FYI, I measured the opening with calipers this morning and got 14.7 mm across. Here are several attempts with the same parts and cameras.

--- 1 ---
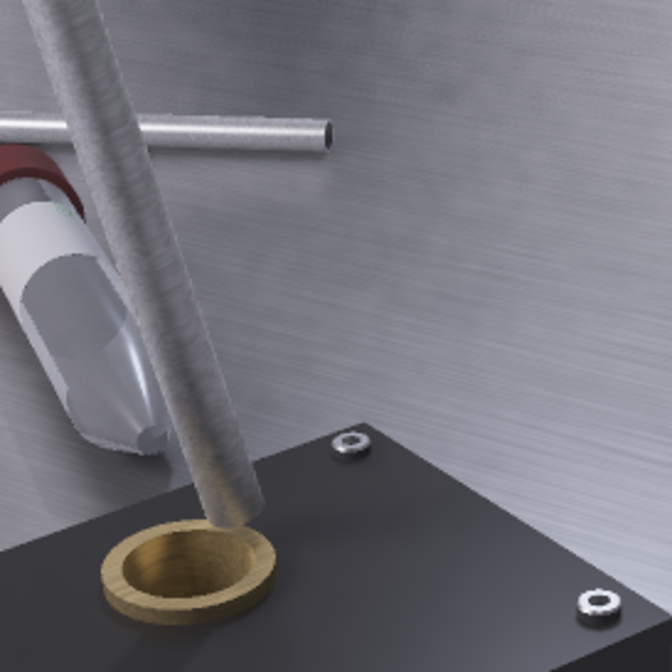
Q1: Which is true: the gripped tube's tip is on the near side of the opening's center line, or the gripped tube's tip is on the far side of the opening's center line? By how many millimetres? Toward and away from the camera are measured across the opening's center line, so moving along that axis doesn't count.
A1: Far side, 7 mm
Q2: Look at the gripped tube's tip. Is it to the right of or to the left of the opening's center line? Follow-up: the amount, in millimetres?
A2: Right, 6 mm
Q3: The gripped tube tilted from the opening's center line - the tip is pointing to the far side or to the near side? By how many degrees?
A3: Far side, 2.2°
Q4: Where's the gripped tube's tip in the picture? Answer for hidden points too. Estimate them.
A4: (235, 510)
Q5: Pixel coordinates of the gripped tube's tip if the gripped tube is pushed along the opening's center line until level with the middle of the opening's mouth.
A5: (237, 528)
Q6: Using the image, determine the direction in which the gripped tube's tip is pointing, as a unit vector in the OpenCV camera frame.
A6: [0.27, 0.76, 0.59]

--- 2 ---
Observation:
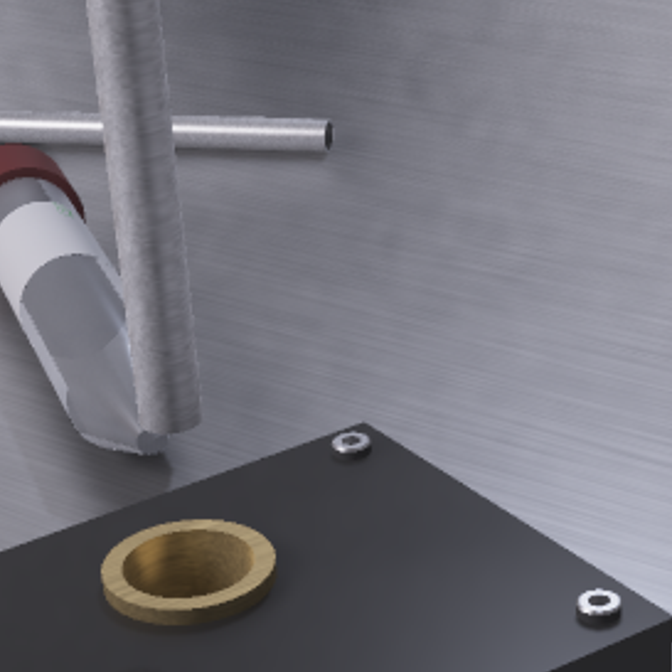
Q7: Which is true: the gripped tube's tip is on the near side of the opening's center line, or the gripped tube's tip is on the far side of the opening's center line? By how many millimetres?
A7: 0 mm
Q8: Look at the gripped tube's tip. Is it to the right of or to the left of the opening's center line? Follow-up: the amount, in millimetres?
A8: 0 mm
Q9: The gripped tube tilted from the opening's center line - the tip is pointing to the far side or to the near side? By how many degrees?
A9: 0.0°
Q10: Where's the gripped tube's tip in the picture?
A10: (171, 419)
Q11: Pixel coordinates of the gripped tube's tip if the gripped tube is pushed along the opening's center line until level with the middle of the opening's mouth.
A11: (188, 563)
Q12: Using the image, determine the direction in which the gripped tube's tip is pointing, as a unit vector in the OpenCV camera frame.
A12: [0.08, 0.82, 0.57]

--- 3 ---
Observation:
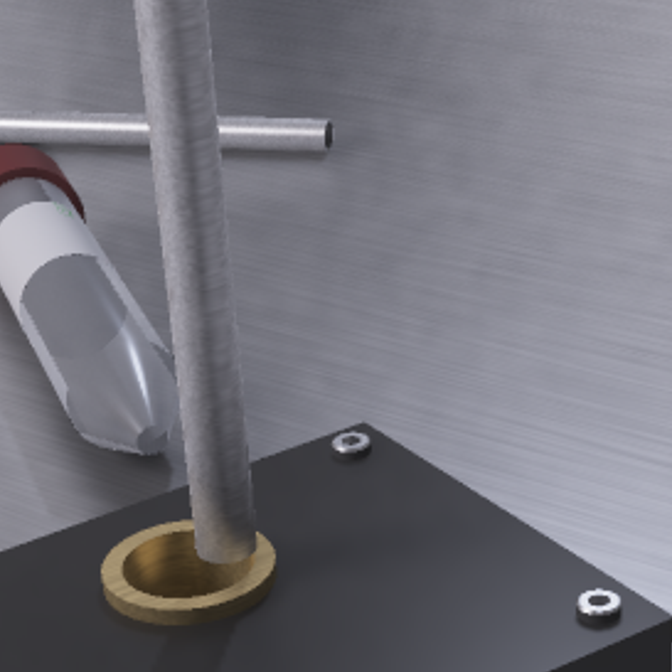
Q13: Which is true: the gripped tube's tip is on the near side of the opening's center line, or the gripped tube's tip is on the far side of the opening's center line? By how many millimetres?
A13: Far side, 1 mm
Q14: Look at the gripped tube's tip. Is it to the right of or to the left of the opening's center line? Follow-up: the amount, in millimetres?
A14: Right, 4 mm
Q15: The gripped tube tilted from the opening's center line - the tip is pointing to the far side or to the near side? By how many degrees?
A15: 0.0°
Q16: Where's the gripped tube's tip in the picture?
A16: (226, 547)
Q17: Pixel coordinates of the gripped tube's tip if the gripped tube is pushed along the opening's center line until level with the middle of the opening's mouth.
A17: (227, 555)
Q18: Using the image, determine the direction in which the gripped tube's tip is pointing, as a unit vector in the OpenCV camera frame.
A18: [0.08, 0.82, 0.57]

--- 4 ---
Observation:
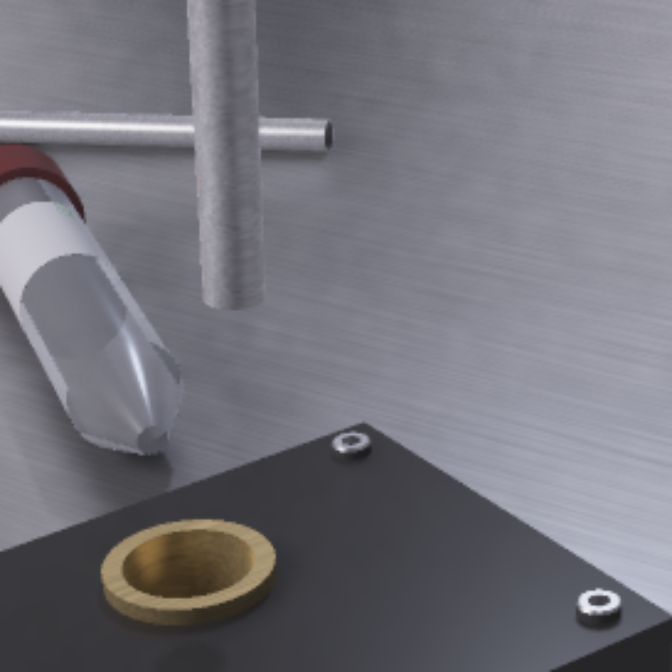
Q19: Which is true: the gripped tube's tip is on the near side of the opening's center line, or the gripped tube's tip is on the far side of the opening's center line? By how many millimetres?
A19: Far side, 12 mm
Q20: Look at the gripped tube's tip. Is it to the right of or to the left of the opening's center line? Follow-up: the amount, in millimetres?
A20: Right, 8 mm
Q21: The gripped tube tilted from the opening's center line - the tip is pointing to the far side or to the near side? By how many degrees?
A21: Near side, 0.6°
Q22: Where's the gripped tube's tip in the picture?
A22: (234, 297)
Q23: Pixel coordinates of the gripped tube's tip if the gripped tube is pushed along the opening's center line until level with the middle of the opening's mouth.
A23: (253, 504)
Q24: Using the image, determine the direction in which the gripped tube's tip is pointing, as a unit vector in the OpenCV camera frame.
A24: [0.04, 0.83, 0.56]
